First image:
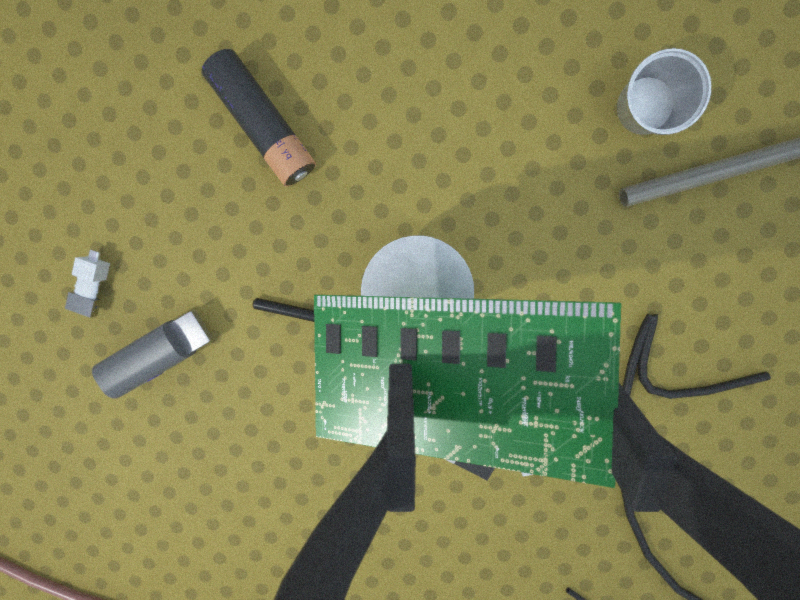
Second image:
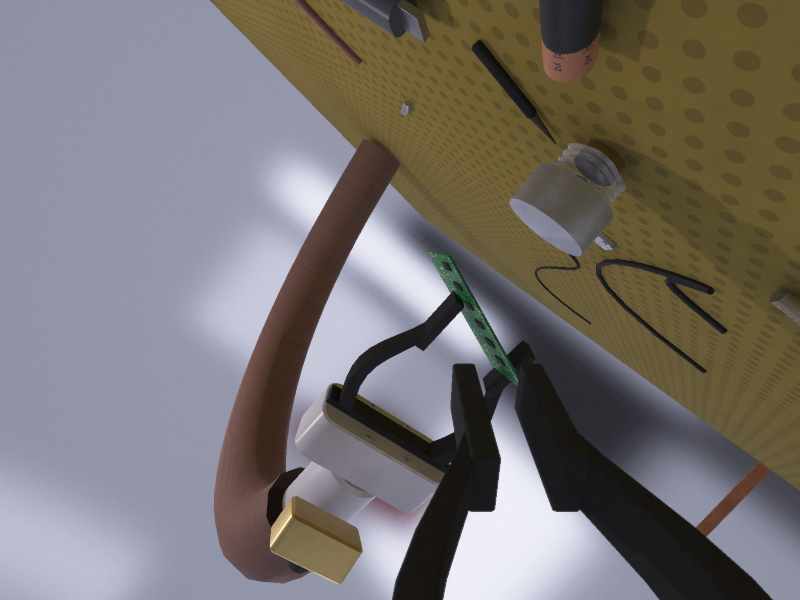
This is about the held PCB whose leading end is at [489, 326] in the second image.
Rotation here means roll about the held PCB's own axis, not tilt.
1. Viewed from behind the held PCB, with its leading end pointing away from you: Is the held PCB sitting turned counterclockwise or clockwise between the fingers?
counterclockwise

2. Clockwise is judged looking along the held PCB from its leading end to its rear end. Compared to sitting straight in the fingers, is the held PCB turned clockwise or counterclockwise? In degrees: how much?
clockwise, 23°

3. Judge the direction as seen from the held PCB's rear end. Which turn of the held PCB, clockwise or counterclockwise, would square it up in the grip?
clockwise
